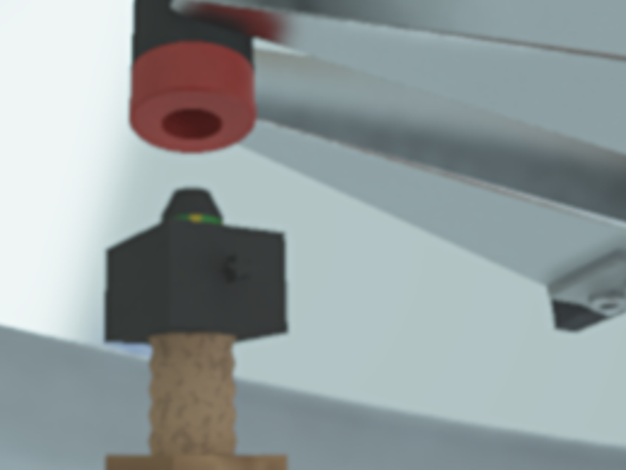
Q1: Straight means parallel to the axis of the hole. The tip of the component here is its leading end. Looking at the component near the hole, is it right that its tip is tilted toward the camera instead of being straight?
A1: Yes
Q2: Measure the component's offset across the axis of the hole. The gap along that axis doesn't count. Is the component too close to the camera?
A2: Yes.
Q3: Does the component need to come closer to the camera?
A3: No.
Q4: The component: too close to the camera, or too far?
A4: Too close
